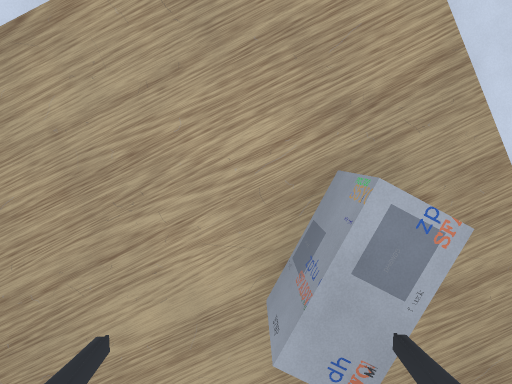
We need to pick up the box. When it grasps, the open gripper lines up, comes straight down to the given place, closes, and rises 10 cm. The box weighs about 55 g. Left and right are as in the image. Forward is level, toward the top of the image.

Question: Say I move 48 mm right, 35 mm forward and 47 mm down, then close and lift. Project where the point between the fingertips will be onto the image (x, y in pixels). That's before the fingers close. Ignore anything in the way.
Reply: [350, 217]

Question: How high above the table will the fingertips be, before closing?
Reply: 27 mm

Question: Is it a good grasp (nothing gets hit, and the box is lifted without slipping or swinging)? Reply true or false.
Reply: true
